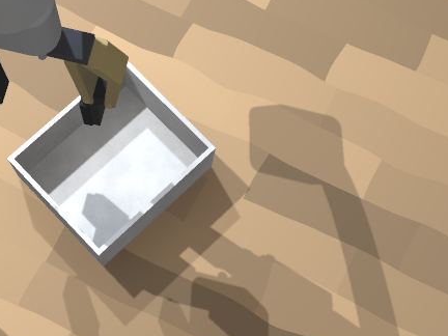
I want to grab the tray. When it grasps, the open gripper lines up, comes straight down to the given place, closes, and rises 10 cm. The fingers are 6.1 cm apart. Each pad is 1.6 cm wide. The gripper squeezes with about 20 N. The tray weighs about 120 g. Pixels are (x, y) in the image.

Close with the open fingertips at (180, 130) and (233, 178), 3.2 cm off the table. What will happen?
A finger hits the tray on the way in.
